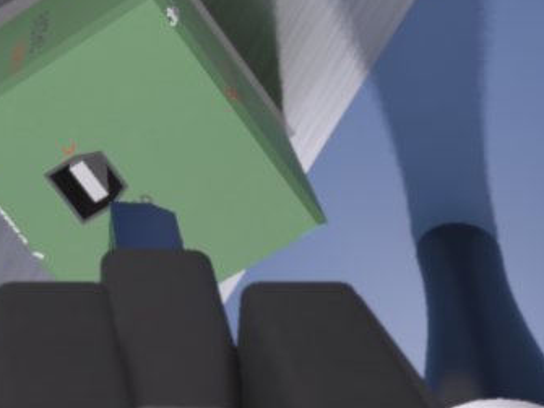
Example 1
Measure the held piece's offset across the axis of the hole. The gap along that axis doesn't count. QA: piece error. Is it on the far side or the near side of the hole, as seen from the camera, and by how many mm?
Near side, 8.7 mm
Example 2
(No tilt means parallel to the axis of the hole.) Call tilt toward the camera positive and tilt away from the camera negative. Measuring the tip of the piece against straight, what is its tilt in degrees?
+2°
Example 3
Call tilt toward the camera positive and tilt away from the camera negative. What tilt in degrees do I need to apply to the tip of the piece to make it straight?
-2°
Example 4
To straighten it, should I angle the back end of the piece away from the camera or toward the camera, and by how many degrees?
Toward the camera, 2 degrees
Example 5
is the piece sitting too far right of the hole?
yes
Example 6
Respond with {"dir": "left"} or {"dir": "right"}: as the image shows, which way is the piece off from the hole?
{"dir": "right"}
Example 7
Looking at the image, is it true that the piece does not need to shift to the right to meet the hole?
Yes
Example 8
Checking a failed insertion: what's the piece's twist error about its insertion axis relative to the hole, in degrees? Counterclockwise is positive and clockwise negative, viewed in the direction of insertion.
-37°
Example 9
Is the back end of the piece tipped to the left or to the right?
right
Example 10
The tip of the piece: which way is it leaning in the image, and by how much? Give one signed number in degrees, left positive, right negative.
2°
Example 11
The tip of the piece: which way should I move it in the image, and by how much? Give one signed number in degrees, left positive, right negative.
-2°
